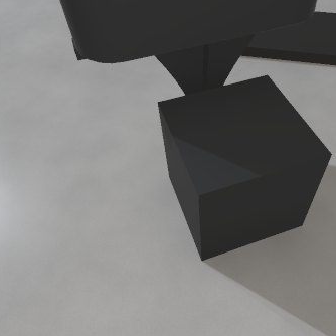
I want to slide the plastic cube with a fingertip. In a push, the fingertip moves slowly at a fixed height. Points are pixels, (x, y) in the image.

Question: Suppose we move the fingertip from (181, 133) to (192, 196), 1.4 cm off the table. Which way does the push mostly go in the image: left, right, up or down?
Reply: down

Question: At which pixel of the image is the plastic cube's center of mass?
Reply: (234, 168)

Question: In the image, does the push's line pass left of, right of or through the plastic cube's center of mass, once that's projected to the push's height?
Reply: Left of it

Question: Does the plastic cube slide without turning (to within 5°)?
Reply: No.
